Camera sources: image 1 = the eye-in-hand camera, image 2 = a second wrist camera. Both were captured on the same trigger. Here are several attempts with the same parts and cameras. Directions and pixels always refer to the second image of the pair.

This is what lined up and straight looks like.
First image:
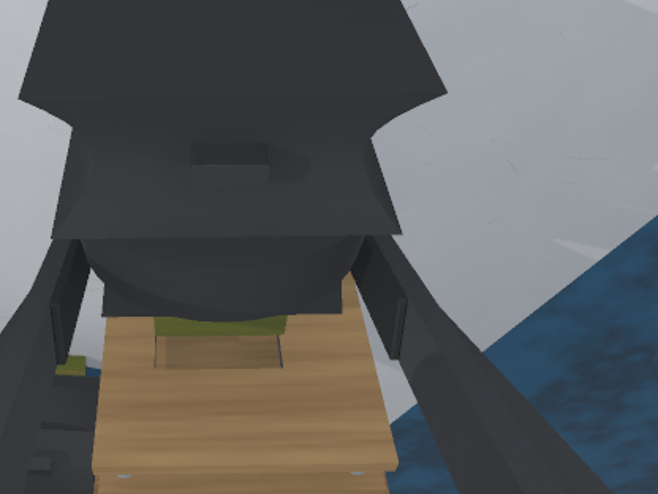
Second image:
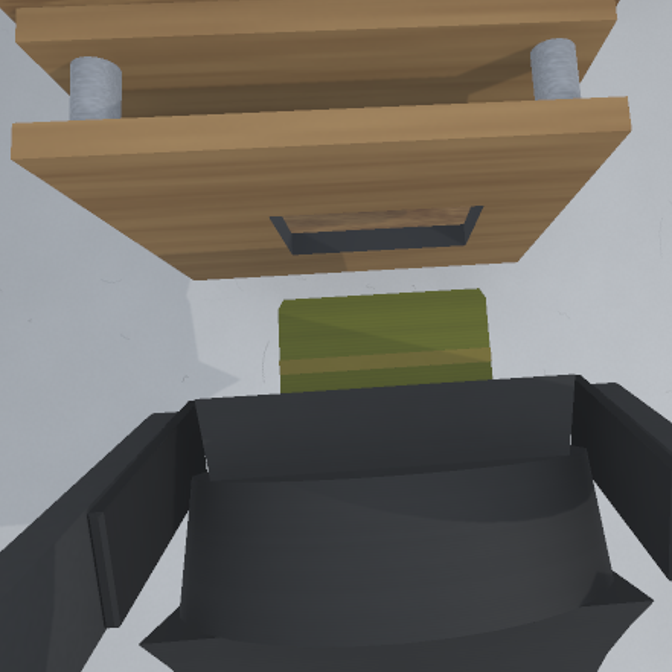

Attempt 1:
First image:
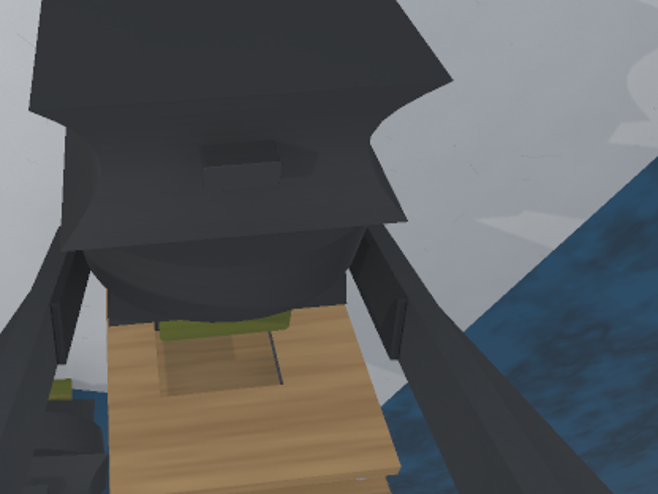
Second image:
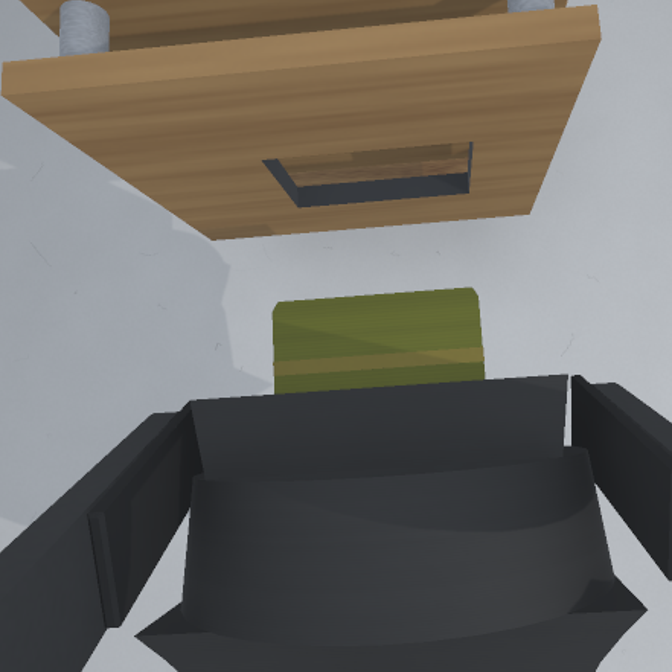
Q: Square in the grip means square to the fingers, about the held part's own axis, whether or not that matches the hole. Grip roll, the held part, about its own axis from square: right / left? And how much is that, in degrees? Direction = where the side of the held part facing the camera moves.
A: 6° left
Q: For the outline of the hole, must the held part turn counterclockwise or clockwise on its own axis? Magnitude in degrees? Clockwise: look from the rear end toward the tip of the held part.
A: 0°
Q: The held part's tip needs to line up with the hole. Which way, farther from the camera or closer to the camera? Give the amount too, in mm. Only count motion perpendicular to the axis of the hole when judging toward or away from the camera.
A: 1 mm closer

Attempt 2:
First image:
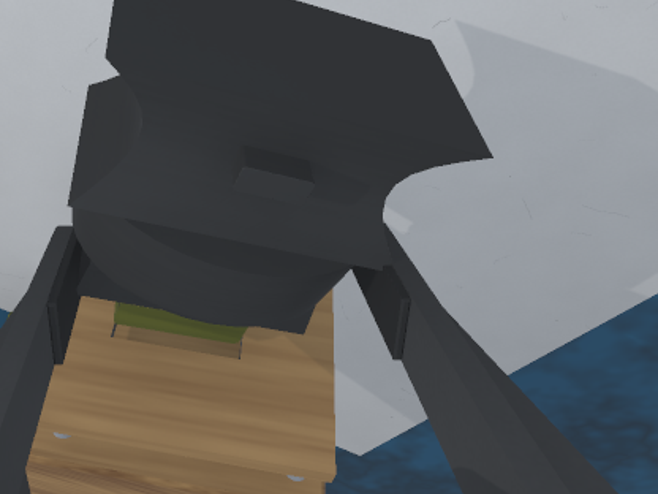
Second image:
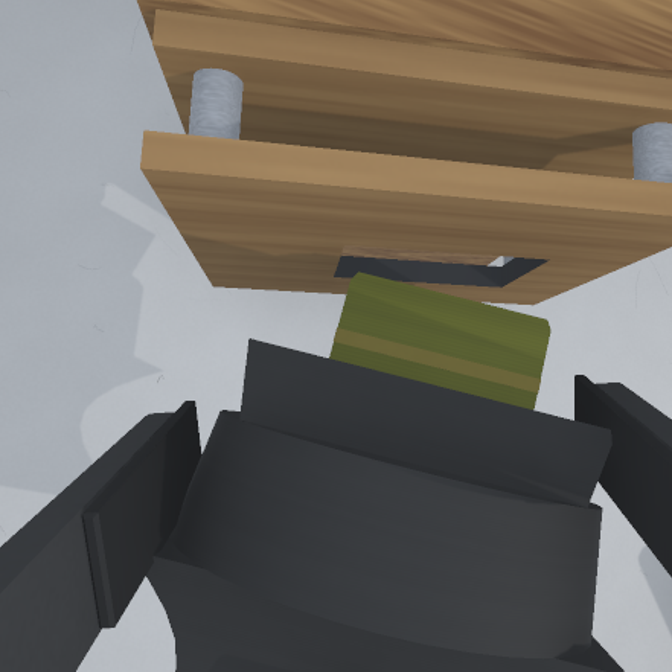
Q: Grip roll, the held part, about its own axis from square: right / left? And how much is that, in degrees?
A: 0°
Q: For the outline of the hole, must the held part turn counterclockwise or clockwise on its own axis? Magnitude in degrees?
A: 9° clockwise
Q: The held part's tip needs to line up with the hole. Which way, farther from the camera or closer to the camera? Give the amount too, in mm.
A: 1 mm farther

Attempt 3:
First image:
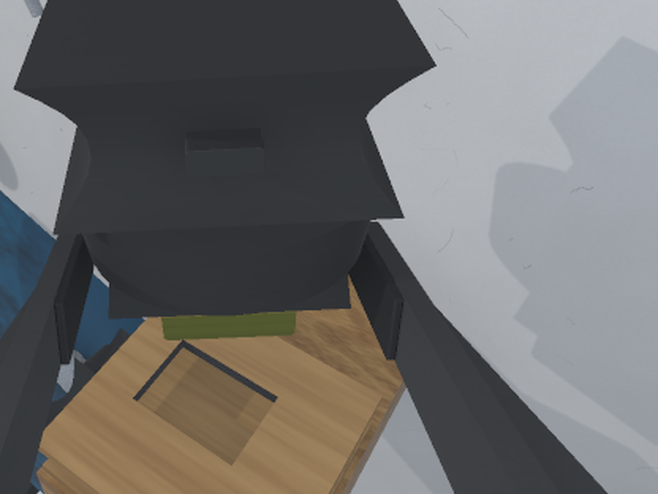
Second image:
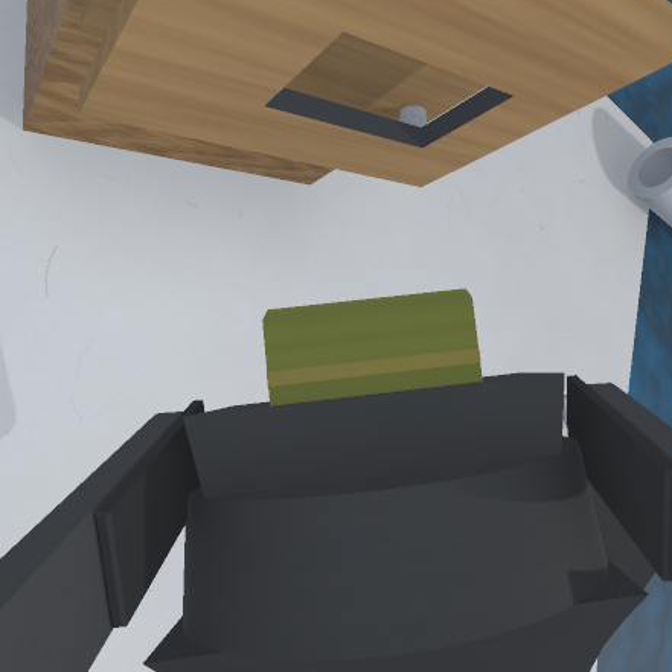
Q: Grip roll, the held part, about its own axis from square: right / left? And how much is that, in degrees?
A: 0°
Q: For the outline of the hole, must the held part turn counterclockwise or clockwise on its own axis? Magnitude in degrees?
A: 36° clockwise
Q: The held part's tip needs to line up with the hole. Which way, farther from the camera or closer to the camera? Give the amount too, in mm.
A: 7 mm closer
